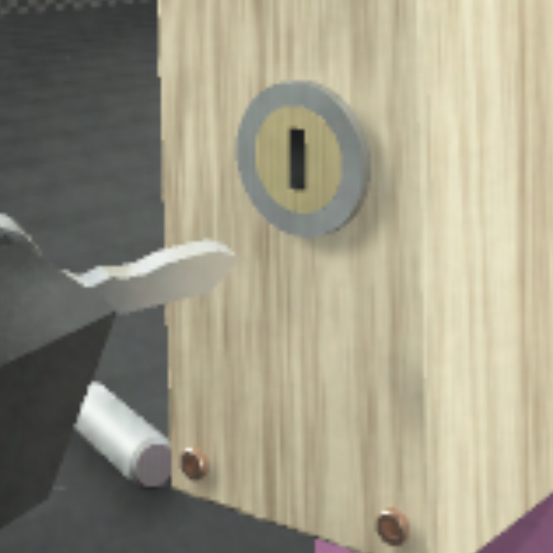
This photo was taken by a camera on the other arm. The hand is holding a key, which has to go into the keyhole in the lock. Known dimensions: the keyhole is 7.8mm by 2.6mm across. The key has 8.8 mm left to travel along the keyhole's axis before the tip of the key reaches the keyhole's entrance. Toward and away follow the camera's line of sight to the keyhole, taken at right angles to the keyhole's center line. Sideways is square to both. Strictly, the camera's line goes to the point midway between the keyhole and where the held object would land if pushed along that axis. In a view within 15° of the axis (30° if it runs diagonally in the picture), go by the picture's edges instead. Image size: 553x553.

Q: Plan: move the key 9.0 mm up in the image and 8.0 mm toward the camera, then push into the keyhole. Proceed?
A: Not yet. Tilt the key's tail end 4.7 degrees down in the image and 12.0 degrees toward the camera, pivoting on its leading end. Twist it 24.4 degrees counterclockwise, as seen from its tail end. Then make that move, and slide it straight in.

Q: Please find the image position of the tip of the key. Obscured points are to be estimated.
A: (228, 258)

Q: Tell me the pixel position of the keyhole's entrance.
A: (297, 159)

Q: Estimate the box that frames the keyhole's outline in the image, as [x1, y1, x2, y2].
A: [288, 127, 306, 191]

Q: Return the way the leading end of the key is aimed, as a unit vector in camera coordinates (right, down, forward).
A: [0.80, -0.04, 0.60]

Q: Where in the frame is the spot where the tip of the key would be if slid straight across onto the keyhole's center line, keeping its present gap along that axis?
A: (254, 171)

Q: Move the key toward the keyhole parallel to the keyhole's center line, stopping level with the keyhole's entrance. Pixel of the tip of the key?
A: (272, 243)
